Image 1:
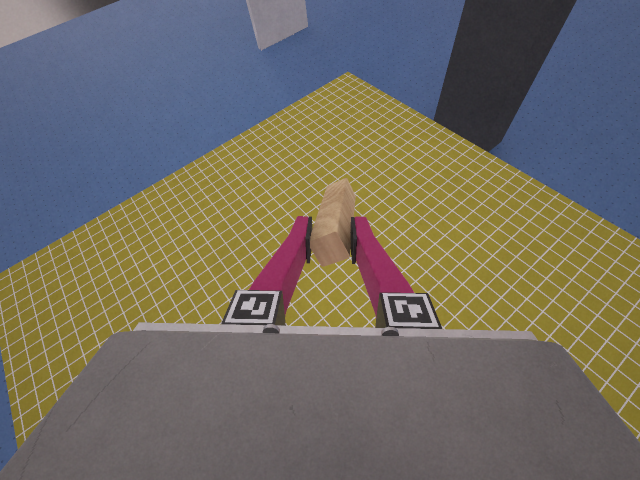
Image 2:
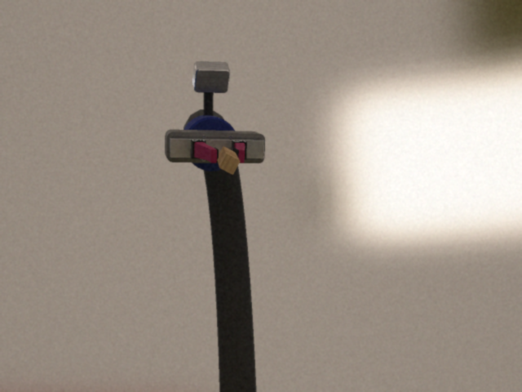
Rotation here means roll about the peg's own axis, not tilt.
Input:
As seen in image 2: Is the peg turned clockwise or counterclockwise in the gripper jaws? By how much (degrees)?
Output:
27° clockwise

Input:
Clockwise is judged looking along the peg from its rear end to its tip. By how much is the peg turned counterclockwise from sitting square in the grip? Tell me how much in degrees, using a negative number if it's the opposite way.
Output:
+27

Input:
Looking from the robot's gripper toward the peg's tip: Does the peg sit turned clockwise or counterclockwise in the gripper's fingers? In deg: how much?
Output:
27° counterclockwise
